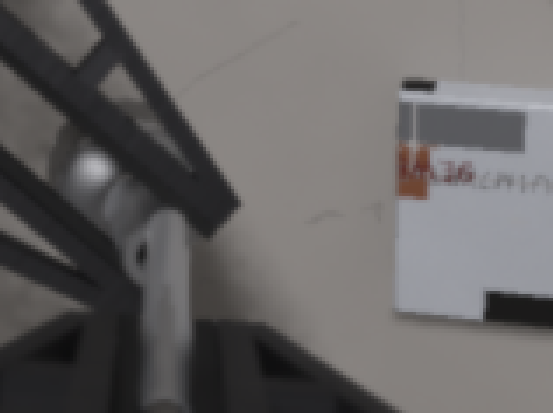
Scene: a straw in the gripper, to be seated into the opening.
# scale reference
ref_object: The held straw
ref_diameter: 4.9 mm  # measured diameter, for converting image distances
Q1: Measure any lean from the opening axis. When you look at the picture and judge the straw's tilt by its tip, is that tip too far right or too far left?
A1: The tip is too far right.

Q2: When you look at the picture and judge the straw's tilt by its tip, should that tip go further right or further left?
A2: The tip should go further left.

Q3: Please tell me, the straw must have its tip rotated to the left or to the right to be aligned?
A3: To the left.

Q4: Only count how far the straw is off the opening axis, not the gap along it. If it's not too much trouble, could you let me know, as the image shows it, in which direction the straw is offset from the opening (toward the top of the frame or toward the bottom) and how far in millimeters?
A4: Toward the top of the frame, 6.5 mm

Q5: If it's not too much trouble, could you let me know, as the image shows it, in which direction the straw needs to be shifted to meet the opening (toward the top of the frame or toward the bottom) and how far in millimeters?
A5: Toward the bottom of the frame, 6.5 mm
